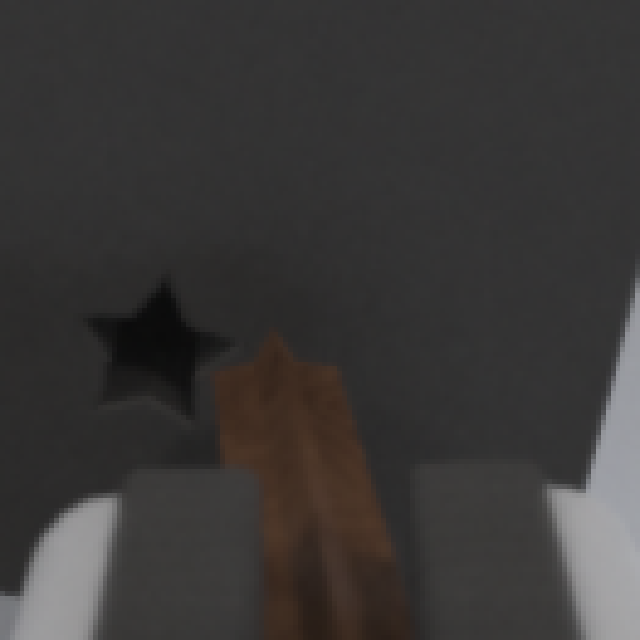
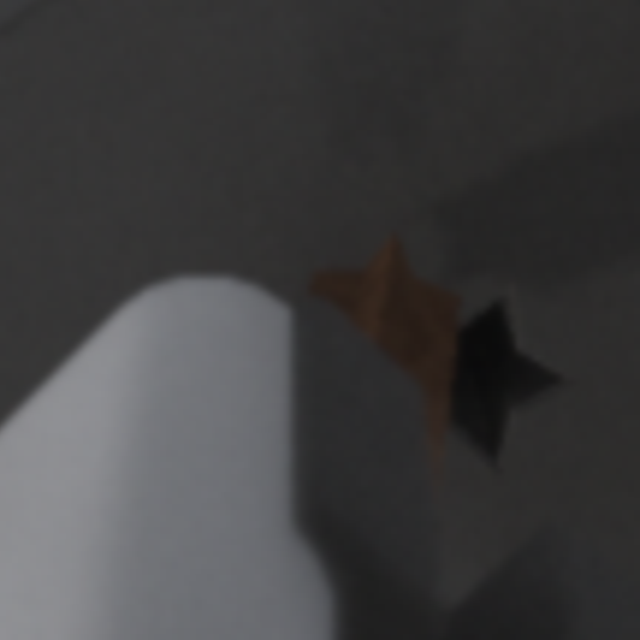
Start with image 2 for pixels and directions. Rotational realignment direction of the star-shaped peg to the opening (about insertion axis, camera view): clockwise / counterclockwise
clockwise

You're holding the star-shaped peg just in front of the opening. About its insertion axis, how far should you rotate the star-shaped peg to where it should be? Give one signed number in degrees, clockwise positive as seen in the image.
+11.7°

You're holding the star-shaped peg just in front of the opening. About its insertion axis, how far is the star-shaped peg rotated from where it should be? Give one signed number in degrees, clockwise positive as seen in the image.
-11.7°

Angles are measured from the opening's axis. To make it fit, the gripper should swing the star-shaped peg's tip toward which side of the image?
Left

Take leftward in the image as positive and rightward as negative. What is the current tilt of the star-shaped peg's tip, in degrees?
-7.2°

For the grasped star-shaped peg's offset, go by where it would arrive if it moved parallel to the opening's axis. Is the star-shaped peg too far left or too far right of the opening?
left

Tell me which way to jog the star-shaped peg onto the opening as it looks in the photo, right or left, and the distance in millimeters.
Right, 4.5 millimeters

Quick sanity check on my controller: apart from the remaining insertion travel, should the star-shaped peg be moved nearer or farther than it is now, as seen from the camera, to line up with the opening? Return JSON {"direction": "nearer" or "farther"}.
{"direction": "farther"}

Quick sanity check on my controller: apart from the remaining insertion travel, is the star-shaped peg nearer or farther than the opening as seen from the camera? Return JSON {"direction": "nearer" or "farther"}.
{"direction": "nearer"}
